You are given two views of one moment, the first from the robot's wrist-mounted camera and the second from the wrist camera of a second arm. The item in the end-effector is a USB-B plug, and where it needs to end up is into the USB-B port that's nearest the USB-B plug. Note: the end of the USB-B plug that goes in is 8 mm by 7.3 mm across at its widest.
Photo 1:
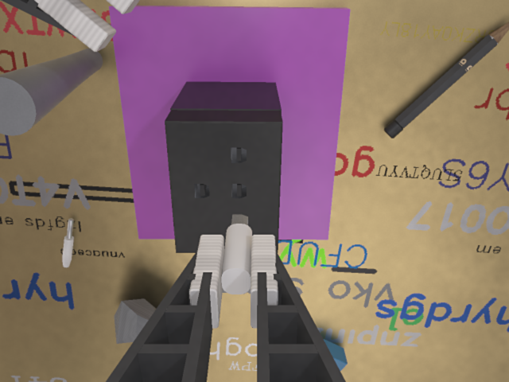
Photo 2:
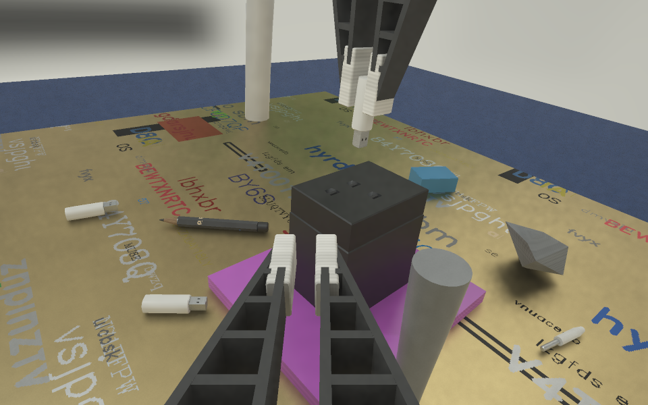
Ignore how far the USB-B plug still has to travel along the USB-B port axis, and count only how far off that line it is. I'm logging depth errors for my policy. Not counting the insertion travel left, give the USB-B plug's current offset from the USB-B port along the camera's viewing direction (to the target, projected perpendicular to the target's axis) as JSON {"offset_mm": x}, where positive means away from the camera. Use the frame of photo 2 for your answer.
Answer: {"offset_mm": 2.8}
